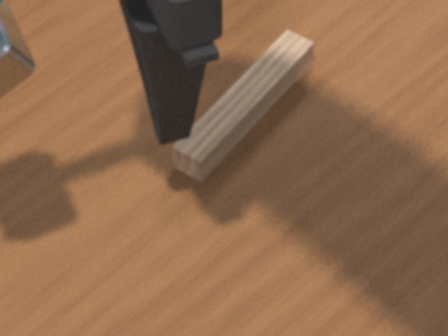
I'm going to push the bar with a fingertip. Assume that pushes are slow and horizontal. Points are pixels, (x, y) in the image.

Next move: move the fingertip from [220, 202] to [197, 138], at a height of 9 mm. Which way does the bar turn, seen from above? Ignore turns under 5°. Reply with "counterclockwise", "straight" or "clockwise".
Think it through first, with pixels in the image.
In the image, it goes mostly up.
The center of mass is at [245, 102].
The push's line passes left of the center of mass.
Pushing up, left of the center of mass, turns it clockwise.
Answer: clockwise
